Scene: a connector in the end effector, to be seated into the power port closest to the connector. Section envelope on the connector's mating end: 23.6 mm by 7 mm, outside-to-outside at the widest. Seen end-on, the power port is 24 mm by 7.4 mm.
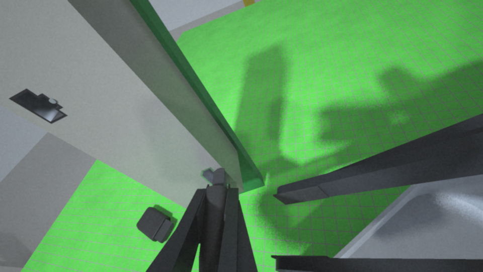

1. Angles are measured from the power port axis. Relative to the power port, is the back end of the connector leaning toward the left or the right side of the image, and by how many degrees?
Toward the left side, 8 degrees
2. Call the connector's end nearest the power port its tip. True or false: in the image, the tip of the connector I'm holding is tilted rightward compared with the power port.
True
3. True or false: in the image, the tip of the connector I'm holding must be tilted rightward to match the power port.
False
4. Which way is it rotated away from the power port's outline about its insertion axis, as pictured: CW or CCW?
CW
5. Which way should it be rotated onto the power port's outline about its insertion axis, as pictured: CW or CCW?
CCW
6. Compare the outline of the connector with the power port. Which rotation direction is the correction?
Counterclockwise
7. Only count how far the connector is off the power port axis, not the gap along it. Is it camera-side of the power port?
Yes.
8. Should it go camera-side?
No.
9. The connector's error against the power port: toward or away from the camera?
Toward
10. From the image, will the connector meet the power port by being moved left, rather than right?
Yes
